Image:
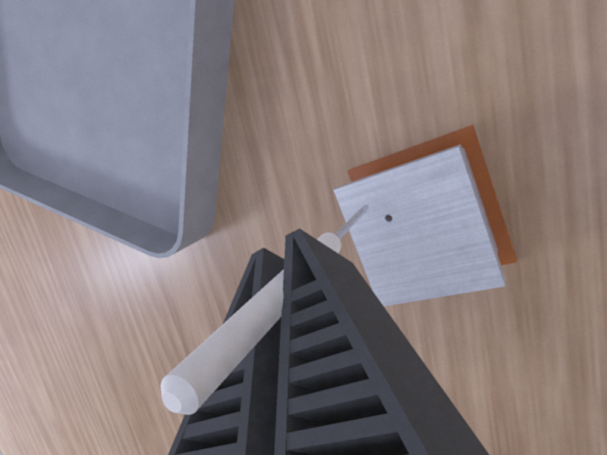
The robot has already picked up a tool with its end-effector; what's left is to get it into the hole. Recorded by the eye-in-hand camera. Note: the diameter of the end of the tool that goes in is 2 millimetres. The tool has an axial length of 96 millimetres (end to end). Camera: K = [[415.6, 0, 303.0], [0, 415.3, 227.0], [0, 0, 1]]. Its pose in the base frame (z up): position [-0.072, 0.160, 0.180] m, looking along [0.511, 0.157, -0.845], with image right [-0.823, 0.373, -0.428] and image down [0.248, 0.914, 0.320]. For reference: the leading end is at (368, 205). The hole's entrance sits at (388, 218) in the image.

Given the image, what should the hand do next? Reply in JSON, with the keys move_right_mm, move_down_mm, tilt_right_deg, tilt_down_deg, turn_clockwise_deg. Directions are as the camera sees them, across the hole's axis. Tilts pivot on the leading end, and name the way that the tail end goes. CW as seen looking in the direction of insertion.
{"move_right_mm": 5.0, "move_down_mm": 6.6, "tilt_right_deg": -2, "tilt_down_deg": 1, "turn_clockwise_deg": 0}
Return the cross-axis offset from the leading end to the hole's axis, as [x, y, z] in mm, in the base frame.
[-1.8, 8.1, 0.0]
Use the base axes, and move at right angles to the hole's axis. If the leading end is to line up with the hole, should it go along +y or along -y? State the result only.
+y
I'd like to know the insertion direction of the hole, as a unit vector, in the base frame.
[0.00, 0.00, -1.00]
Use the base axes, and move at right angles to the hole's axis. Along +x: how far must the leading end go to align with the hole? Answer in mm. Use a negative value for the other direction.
-1.8
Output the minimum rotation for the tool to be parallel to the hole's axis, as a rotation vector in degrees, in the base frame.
[0, 2, 0]
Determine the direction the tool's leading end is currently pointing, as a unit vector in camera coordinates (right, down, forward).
[0.40, -0.31, 0.87]
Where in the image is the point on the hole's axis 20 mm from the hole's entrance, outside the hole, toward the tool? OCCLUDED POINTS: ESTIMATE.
(371, 238)
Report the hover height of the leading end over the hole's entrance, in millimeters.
8.7 mm
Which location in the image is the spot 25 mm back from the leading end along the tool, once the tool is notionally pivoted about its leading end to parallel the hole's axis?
(341, 230)
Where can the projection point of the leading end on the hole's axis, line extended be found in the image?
(381, 226)
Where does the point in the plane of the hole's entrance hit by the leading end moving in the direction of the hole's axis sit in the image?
(375, 198)
